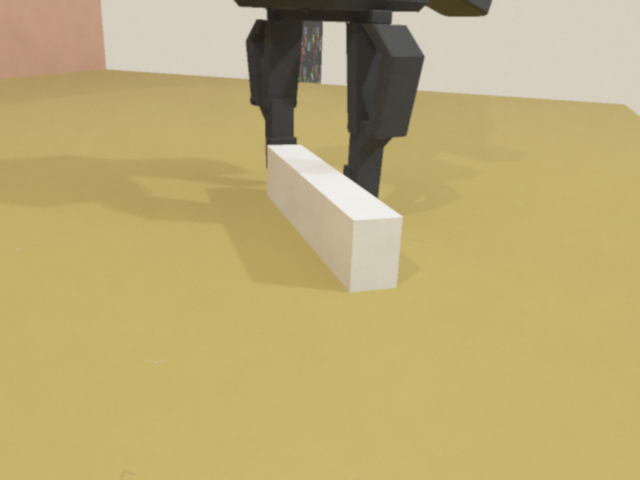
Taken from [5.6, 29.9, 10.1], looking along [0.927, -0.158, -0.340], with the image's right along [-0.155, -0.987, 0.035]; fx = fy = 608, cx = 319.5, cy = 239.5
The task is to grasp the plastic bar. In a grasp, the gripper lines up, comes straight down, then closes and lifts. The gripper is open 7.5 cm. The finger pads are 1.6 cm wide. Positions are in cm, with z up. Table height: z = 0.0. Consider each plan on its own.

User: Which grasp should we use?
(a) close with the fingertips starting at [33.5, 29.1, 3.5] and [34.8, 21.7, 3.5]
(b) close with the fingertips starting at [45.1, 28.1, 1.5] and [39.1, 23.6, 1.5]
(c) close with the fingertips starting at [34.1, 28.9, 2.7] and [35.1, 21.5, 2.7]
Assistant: (c)

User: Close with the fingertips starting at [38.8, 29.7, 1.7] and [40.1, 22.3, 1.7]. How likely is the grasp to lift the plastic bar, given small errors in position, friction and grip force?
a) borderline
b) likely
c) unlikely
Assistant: b

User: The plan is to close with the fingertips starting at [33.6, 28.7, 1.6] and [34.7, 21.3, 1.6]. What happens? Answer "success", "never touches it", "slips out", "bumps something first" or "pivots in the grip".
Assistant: success

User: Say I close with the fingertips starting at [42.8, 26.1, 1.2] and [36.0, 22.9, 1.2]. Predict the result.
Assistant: It slips out as the fingers close.

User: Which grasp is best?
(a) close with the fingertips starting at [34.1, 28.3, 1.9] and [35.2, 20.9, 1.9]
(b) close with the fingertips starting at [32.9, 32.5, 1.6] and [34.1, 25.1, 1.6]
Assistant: (a)

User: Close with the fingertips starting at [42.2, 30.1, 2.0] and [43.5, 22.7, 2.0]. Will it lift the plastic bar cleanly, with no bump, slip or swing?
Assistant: No.

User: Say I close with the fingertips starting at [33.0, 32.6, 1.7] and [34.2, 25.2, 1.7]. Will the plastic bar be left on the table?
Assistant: Yes
